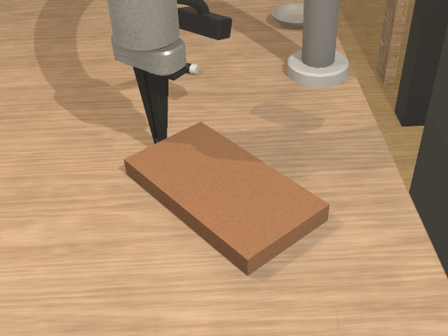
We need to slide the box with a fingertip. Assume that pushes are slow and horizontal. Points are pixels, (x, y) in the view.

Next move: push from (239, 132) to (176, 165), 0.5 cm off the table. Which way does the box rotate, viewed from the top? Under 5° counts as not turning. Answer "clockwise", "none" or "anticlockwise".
anticlockwise
